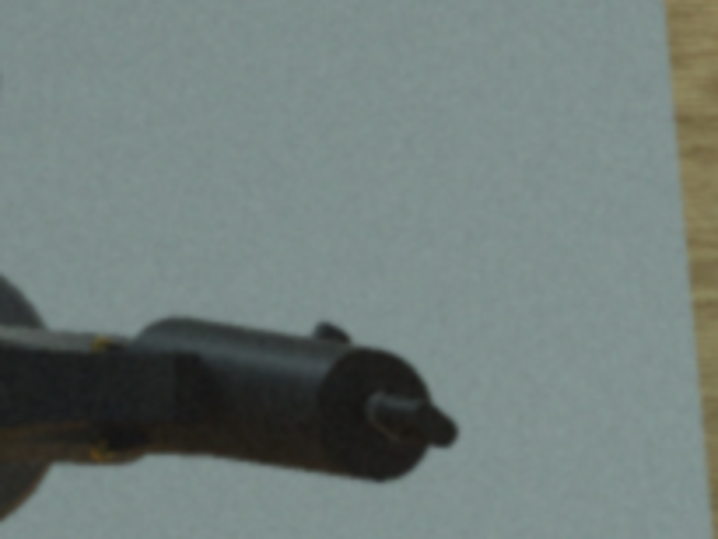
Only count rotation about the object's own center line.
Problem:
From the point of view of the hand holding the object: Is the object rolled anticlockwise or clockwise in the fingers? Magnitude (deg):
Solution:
anticlockwise, 31.1 deg

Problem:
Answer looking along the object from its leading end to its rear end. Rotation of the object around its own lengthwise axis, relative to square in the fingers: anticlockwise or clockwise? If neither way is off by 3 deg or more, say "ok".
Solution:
clockwise

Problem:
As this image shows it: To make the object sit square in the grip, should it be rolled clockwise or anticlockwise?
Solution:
anticlockwise
